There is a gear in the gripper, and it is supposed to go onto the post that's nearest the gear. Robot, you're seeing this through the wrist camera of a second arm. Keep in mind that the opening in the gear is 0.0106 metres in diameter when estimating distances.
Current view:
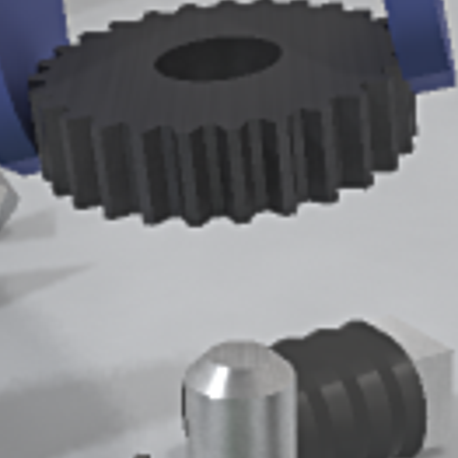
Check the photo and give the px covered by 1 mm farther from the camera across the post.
4.7

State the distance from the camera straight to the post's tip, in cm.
14.2 cm

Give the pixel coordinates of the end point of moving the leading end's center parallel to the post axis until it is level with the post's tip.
(233, 371)

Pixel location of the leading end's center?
(227, 144)

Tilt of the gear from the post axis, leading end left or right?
Right

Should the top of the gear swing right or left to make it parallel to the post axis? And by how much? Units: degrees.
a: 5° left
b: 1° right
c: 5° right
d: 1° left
c

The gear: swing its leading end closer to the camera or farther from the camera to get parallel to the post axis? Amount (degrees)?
5° closer

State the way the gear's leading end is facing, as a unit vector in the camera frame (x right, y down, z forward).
[0.11, 0.90, 0.41]

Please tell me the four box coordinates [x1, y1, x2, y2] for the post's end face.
[206, 340, 272, 368]

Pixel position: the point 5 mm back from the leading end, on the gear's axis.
(221, 88)

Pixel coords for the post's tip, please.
(239, 354)

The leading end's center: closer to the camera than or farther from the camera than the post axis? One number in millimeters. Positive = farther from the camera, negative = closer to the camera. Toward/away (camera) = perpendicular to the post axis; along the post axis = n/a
-3.5

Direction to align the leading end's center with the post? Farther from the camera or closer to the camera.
Farther

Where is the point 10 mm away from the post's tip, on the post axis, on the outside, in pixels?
(237, 251)

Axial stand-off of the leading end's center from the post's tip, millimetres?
21.1 mm

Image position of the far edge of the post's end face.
(238, 340)
